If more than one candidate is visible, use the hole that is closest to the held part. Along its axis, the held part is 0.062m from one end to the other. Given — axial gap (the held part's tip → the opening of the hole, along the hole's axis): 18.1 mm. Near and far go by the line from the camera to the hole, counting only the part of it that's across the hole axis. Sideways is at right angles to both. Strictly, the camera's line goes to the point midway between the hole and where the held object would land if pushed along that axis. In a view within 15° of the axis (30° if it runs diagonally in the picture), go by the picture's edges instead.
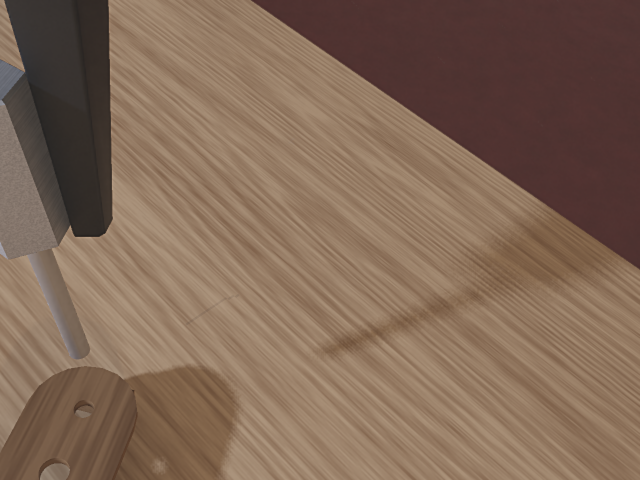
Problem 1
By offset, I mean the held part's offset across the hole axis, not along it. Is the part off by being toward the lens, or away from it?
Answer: Away from the lens, 2.7 mm.
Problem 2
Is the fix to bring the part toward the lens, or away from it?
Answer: Toward the lens, 2.7 mm.
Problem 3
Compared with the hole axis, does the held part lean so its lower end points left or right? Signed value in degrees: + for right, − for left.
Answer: 8
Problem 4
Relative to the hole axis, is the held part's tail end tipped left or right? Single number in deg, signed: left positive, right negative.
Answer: 8
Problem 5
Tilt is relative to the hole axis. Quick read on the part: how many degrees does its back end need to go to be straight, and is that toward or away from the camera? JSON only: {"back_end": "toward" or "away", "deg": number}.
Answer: {"back_end": "toward", "deg": 7}
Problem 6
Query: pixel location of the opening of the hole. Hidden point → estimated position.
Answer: (83, 408)
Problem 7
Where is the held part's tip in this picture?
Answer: (80, 352)
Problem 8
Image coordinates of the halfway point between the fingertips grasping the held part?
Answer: (37, 230)
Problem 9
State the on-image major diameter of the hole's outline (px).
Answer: 21
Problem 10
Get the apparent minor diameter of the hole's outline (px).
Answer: 17
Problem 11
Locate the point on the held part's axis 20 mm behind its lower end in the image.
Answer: (53, 285)
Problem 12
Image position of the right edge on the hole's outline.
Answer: (94, 406)
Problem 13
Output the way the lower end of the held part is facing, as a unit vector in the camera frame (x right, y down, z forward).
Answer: [0.00, 0.72, 0.70]
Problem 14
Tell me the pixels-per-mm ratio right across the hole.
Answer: 4.9
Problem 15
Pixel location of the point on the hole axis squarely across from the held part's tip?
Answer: (76, 364)
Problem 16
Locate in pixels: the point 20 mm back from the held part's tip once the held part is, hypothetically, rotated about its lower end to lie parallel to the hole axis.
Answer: (70, 291)
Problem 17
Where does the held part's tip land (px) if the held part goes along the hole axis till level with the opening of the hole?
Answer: (87, 396)
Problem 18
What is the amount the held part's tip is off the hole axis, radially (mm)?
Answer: 2.9
